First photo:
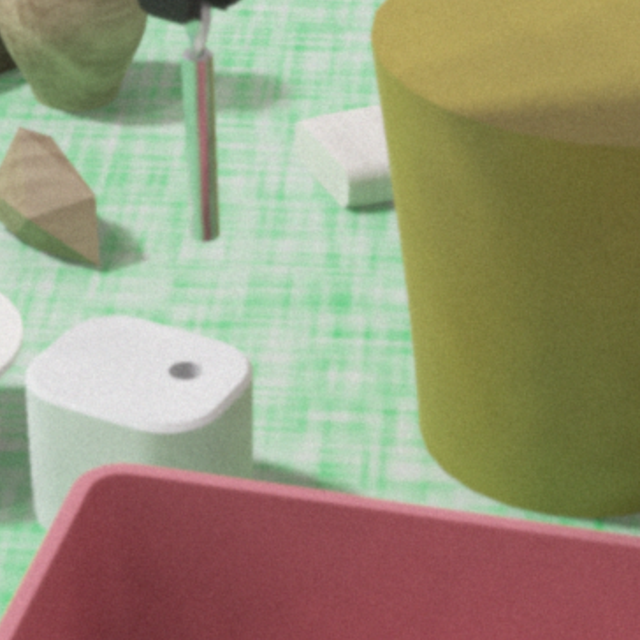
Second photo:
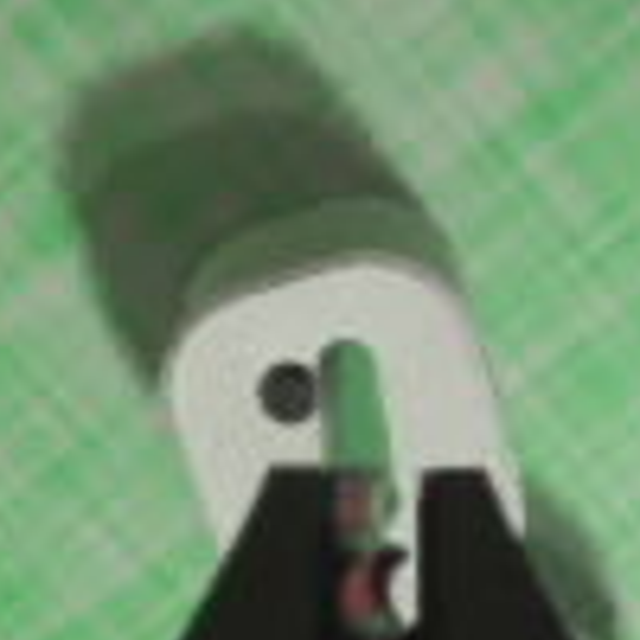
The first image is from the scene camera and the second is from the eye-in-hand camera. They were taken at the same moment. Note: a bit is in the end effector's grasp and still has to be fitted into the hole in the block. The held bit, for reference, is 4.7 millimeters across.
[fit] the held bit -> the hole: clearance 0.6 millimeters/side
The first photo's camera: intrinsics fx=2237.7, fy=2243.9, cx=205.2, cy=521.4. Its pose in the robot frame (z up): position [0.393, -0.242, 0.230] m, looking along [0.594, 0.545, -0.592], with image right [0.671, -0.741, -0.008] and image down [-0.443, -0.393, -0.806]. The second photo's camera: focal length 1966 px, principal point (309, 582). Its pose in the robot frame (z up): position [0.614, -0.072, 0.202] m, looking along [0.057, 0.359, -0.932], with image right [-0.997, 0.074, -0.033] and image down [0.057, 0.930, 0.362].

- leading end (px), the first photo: (205, 236)
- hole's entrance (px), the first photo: (185, 370)
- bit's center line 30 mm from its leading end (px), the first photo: (197, 60)
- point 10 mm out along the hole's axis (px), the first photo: (184, 319)
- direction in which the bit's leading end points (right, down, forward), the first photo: [0.04, 0.79, 0.62]
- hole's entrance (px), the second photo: (289, 393)
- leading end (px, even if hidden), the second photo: (346, 367)
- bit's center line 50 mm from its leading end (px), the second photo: (373, 621)
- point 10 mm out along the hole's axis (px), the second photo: (285, 424)
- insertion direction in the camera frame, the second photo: [0.03, -0.36, 0.93]
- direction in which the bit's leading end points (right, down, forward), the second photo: [-0.01, -0.36, 0.93]
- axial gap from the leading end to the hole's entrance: 32 mm
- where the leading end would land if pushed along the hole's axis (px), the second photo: (351, 274)
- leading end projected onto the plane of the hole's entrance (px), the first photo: (206, 409)
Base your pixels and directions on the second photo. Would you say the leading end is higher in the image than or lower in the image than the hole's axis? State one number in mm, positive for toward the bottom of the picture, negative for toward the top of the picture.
-11
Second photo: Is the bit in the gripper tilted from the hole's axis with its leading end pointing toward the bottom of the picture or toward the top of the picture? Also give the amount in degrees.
0°
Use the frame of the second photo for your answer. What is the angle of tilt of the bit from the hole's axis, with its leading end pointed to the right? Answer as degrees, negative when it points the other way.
-2
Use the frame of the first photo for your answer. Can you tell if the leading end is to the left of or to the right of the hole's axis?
right
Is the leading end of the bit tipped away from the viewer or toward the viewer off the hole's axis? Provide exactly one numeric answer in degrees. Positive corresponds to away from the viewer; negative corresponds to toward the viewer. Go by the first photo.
2
